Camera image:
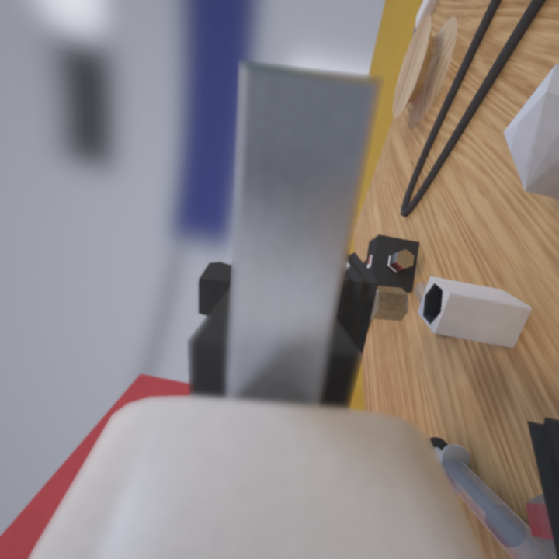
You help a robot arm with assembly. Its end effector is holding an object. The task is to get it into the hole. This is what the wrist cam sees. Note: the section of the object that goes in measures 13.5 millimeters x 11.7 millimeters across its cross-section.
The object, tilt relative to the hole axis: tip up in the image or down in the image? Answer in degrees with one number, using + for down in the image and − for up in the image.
-6

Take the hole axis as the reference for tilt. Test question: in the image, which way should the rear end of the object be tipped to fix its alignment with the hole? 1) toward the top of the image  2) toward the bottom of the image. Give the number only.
1

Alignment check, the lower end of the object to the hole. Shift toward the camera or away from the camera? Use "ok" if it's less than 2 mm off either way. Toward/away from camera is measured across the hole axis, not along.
ok

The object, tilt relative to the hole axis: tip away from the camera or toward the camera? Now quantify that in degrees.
away, 2°

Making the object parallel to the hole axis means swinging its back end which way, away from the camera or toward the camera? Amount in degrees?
away, 2°

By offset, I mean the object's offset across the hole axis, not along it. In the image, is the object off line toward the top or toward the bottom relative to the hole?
Toward the bottom
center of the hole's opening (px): (432, 303)
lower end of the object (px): (402, 304)
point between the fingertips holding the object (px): (271, 289)
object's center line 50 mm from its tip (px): (279, 293)
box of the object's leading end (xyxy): [396, 289, 408, 319]
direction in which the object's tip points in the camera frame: [1.00, 0.09, 0.03]
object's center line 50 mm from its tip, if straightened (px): (281, 281)
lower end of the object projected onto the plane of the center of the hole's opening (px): (429, 309)
